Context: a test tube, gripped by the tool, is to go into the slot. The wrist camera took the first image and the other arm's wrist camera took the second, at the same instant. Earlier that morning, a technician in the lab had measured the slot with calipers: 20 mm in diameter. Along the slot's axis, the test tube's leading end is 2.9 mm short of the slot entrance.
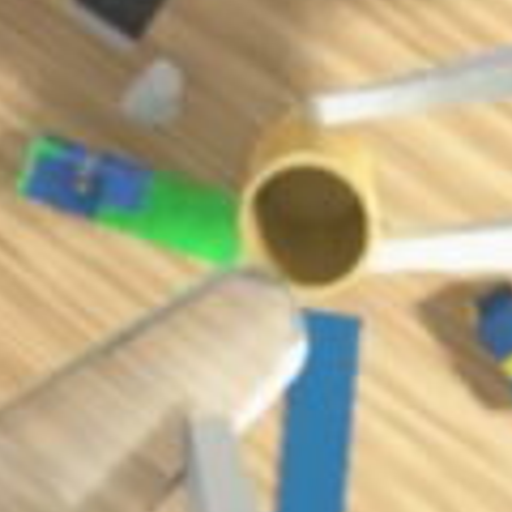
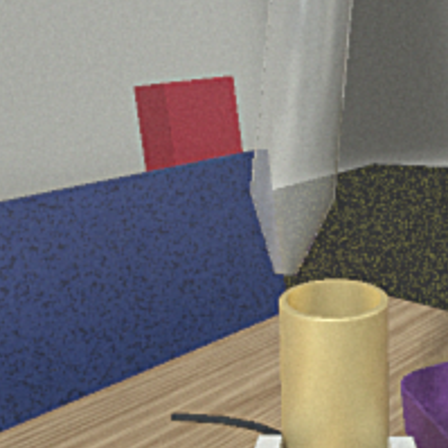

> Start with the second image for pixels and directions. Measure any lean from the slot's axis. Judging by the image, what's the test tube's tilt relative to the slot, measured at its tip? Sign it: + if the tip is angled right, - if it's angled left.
-6°
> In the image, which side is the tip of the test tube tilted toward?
Left
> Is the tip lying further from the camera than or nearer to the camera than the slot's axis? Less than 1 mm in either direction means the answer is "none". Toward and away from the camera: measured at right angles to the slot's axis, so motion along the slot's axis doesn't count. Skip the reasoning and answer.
further
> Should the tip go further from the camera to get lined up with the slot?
no
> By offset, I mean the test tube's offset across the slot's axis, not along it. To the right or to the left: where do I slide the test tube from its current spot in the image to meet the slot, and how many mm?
To the right, 10 mm
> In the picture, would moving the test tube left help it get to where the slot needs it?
No
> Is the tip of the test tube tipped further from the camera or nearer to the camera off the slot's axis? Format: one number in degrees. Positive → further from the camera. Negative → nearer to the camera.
-13
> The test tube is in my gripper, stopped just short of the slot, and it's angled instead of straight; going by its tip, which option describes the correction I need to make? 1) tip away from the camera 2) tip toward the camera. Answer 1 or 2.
1
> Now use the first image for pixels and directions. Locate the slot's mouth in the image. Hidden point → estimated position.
[307, 225]
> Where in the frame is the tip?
[275, 303]
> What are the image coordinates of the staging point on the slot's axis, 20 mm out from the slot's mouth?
[305, 258]
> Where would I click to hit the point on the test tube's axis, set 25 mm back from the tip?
[227, 342]
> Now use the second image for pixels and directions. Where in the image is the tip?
[285, 273]
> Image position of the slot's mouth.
[333, 297]
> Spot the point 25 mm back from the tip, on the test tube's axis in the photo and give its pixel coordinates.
[296, 160]
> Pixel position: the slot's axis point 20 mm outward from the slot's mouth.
[332, 204]
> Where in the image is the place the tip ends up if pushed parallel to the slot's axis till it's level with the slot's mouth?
[285, 285]
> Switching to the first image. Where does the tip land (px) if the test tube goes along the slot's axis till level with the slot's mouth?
[276, 298]
